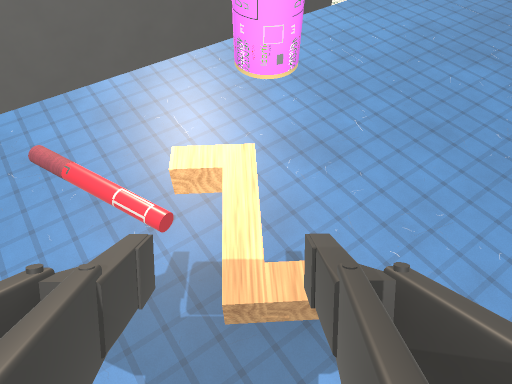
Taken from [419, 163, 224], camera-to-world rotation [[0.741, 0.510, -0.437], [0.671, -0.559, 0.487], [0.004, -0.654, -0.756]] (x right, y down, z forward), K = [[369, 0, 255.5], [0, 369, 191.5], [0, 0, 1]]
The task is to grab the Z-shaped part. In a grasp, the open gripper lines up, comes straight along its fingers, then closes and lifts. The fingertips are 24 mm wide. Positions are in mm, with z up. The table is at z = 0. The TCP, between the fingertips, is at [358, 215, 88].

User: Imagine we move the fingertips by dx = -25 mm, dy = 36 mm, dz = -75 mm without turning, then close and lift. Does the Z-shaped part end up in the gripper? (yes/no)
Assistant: no

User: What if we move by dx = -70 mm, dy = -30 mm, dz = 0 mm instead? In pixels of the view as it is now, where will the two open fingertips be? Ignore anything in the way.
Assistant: [8, 213] and [145, 212]

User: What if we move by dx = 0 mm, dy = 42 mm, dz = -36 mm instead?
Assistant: [229, 245] and [344, 244]

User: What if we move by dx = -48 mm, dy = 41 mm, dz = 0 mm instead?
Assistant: [160, 158] and [279, 157]

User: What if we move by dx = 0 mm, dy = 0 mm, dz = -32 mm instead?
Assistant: [167, 295] and [297, 294]

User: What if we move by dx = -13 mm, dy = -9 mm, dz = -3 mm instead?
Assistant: [120, 260] and [267, 259]
